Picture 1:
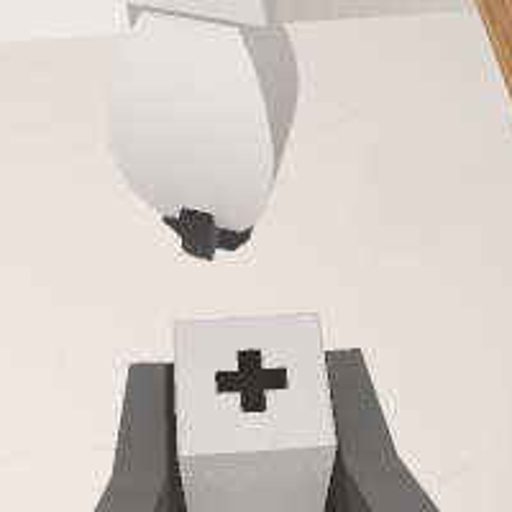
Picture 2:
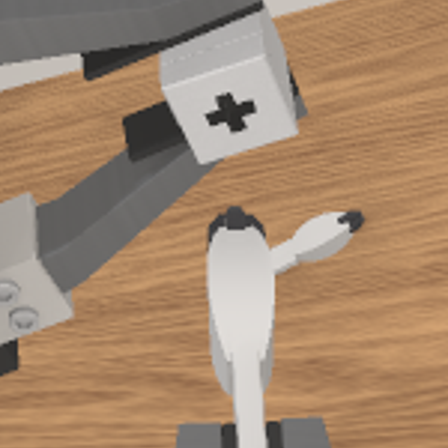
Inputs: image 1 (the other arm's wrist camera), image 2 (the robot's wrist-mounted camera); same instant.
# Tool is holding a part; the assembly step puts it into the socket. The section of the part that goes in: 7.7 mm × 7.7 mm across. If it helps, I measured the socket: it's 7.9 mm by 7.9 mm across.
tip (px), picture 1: (211, 239)
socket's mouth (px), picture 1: (251, 380)
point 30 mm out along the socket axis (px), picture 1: (252, 222)
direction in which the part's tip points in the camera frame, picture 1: [0.01, 0.74, 0.67]
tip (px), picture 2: (234, 217)
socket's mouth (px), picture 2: (231, 113)
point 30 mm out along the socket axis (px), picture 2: (242, 247)
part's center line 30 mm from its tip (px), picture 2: (246, 391)
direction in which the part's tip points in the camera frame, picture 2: [-0.04, -0.58, 0.82]
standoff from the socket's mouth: 27 mm
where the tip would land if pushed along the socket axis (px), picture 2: (224, 95)
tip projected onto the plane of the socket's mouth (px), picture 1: (218, 380)
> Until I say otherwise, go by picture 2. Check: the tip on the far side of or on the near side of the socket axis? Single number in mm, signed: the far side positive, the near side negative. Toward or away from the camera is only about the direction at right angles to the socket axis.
-4
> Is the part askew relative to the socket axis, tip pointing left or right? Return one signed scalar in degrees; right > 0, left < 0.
0.4
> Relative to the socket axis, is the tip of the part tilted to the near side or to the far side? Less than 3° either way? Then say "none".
none
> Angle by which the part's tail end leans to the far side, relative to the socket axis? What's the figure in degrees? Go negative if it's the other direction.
0.1
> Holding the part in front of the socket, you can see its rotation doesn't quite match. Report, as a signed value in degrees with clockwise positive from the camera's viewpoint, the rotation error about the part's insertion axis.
+19.0 degrees
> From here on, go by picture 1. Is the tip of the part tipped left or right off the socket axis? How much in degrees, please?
0.0°
